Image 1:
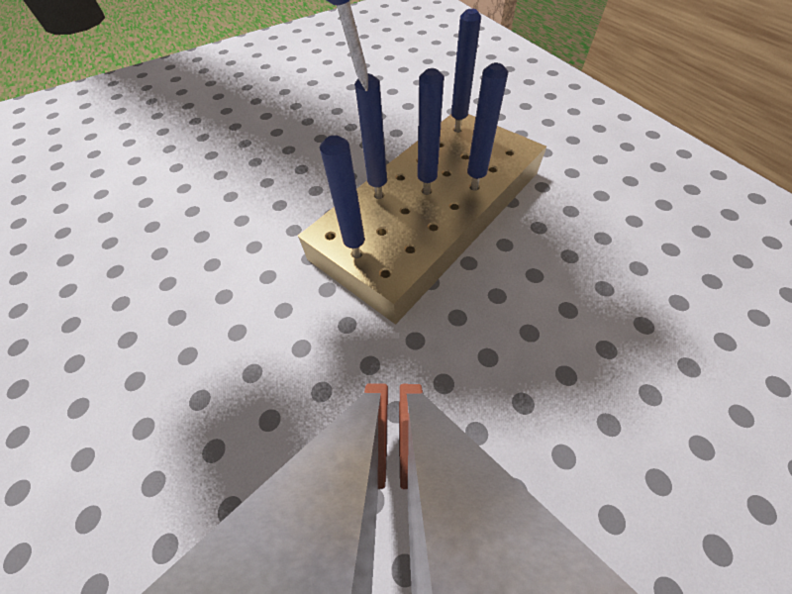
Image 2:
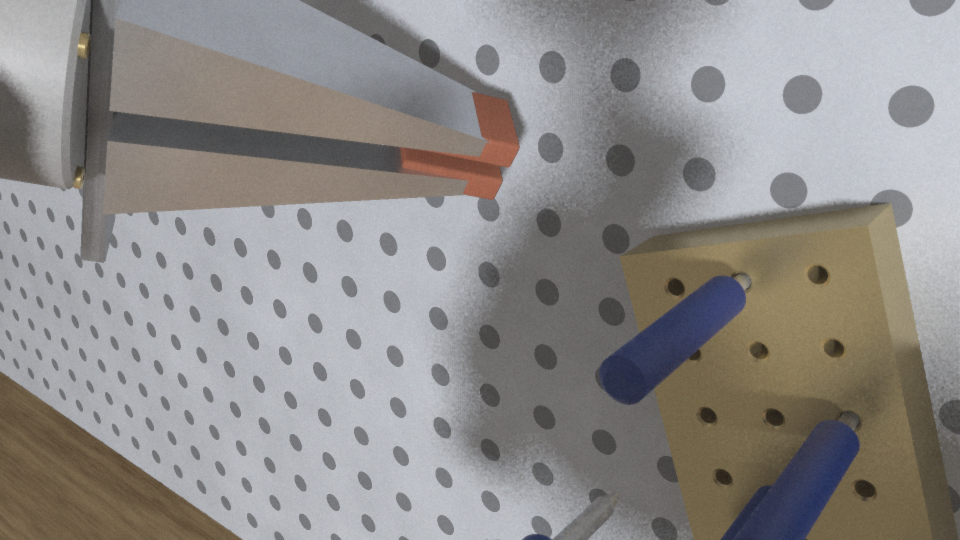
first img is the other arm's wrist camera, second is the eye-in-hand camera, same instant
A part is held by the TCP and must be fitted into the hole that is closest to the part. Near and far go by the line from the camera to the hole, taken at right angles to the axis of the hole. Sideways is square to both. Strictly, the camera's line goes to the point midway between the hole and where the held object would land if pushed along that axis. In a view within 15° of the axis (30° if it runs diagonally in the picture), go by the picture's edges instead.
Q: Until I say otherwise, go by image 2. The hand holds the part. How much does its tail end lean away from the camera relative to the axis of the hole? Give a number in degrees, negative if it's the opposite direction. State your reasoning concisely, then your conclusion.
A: Tip at (617, 493)
10 mm back along its center line: (591, 519)
If it were straight, that would be at (586, 525)
The difference has a component of 6.8 px nearer to the camera
At about 4.18 px/mm, that's 6.8 / 4.18 = 1.6 mm
Its tail end leans asin(1.6 / 10) = 9° that way, so its tip points further from the camera
Answer: -9
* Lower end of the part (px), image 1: (366, 90)
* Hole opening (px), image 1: (381, 231)
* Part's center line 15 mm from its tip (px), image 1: (352, 36)
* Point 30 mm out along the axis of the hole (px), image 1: (376, 177)
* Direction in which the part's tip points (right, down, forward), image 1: [0.20, 0.51, 0.84]
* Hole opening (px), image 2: (757, 351)
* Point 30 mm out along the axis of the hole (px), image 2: (700, 409)
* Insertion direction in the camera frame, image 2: [0.62, -0.31, 0.72]
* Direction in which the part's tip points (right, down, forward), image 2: [0.56, -0.19, 0.81]
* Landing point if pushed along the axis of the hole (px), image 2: (757, 351)
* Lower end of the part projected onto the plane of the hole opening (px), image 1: (381, 231)

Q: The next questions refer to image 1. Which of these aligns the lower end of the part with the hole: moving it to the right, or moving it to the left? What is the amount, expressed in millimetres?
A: 0.0 mm
